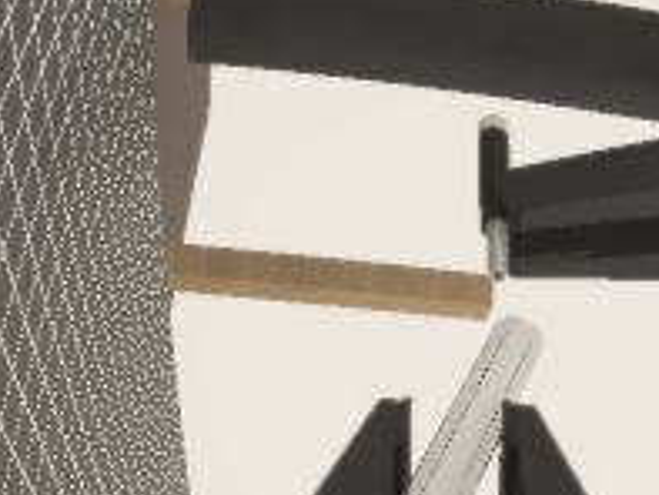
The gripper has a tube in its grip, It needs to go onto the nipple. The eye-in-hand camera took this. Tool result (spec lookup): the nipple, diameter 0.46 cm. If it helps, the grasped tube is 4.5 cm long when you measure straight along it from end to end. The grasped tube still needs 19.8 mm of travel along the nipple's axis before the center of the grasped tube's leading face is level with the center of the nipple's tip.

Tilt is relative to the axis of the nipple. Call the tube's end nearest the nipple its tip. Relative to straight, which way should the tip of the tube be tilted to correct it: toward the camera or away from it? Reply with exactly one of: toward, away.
toward

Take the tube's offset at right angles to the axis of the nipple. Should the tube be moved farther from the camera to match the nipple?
Yes

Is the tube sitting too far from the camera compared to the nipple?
No

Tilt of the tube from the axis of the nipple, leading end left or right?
right

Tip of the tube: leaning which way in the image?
Right

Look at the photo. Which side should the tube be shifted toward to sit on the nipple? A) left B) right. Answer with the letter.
A

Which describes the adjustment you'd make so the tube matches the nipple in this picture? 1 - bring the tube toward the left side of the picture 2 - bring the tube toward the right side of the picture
1

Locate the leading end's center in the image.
[518, 337]

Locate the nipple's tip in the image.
[498, 275]

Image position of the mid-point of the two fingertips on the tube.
[455, 439]

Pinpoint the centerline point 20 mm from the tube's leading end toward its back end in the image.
[482, 409]

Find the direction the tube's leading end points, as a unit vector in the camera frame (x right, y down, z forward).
[0.34, -0.62, 0.71]

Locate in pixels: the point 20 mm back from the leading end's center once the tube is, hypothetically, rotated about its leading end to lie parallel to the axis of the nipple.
[522, 419]

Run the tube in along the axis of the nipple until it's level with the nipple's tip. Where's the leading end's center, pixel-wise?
[515, 268]
